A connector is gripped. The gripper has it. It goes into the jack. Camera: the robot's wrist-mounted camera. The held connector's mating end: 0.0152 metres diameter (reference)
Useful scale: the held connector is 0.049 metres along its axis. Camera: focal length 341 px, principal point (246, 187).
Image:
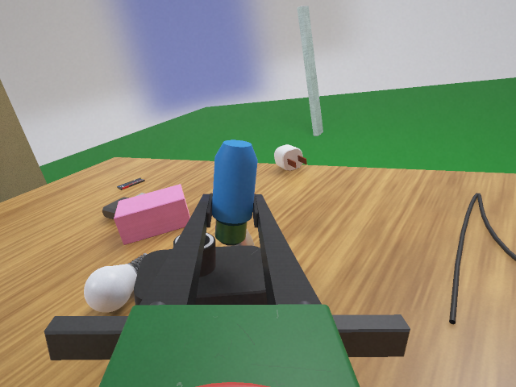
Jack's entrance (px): (194, 240)
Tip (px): (230, 240)
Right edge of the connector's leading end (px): (240, 240)
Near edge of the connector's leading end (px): (230, 245)
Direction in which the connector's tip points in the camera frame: [-0.08, 0.93, 0.35]
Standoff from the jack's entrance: 2.6 mm
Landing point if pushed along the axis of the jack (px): (230, 244)
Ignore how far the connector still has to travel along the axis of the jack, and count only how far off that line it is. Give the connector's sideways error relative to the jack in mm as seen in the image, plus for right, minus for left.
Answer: +17.6 mm
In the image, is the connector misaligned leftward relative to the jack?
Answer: No
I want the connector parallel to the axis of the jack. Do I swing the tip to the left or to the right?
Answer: Right
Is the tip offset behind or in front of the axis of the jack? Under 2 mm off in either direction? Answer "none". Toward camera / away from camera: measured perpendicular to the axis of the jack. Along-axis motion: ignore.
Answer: In front
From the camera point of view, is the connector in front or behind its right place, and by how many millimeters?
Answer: In front, 5.5 mm
